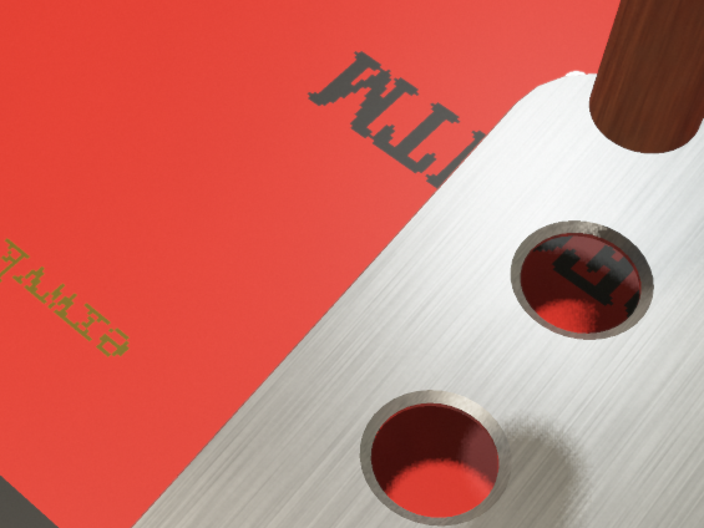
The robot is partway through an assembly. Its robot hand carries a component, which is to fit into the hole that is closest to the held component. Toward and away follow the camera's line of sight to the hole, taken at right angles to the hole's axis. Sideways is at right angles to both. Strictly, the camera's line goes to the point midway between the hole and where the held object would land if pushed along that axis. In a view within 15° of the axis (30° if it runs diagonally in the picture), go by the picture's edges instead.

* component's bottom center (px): [645, 109]
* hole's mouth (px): [581, 278]
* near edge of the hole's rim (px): [564, 326]
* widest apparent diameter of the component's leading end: 114 px
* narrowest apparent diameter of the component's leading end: 85 px
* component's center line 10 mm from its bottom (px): [663, 59]
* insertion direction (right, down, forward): [0.02, 0.48, 0.88]
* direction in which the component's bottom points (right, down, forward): [0.02, 0.48, 0.87]
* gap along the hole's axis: 42 mm
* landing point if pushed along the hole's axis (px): [581, 278]
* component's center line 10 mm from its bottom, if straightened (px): [663, 59]
